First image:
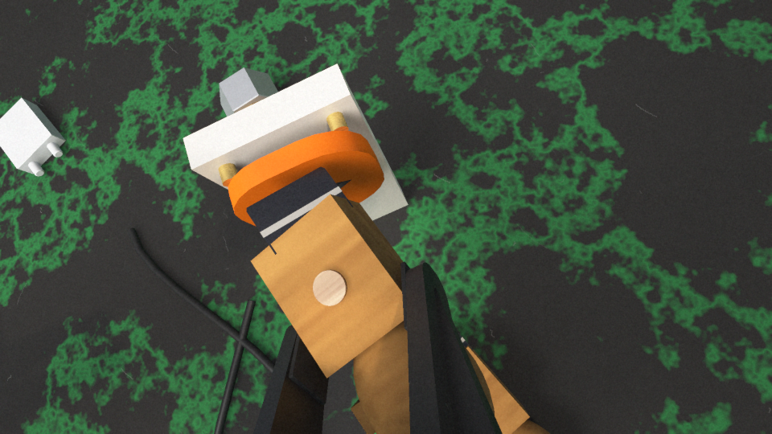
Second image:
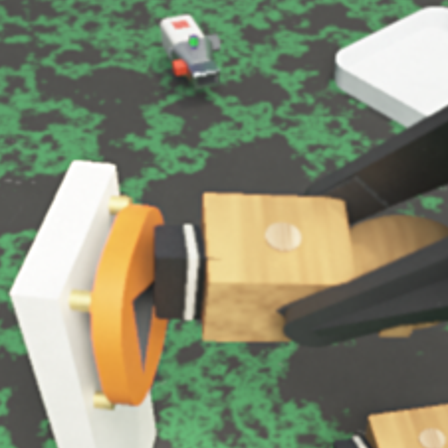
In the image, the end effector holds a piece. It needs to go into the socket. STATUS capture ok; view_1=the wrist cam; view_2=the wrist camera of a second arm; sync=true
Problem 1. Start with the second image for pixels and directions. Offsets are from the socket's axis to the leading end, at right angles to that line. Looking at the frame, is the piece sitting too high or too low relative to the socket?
Too high
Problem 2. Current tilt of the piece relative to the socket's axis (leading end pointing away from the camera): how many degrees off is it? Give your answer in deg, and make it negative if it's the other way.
-14
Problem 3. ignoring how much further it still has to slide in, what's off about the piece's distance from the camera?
it's too close
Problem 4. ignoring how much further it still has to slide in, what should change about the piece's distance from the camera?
make it farther
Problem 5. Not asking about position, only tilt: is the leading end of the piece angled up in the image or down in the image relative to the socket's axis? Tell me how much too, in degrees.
Down, 6 deg
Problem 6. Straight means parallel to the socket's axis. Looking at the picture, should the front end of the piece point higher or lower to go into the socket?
higher
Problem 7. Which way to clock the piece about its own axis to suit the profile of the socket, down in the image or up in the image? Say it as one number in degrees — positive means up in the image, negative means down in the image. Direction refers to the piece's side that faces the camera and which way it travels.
8
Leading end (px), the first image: x=285, y=196
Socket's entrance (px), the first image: x=307, y=199
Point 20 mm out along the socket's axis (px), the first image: x=327, y=255
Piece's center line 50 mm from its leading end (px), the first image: x=391, y=346
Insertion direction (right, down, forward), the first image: [-0.36, -0.88, 0.30]
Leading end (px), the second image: x=154, y=267
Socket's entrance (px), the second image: x=145, y=317
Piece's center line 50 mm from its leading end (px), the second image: x=353, y=271
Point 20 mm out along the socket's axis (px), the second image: x=220, y=326
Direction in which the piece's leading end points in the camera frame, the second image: [-0.98, 0.01, -0.17]
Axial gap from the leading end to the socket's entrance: 4.4 mm
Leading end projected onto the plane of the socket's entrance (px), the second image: x=136, y=265
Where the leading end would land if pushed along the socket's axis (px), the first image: x=281, y=183
